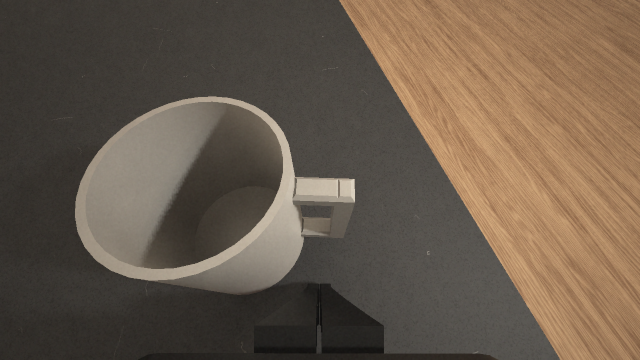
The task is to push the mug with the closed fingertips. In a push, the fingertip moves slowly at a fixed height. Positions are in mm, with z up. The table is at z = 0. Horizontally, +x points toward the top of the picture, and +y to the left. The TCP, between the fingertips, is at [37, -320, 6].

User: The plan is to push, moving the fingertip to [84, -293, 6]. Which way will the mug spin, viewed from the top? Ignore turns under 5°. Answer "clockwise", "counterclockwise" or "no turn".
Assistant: counterclockwise
